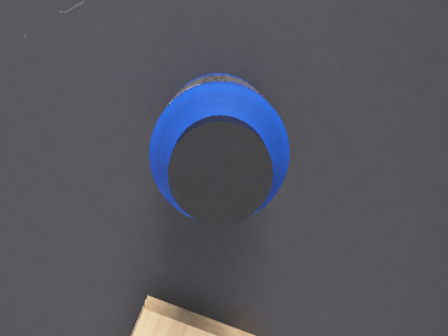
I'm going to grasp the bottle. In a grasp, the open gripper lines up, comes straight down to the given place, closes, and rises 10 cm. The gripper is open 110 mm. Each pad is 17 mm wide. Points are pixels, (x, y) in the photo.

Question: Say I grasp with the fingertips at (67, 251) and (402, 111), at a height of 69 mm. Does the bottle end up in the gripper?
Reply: Yes.
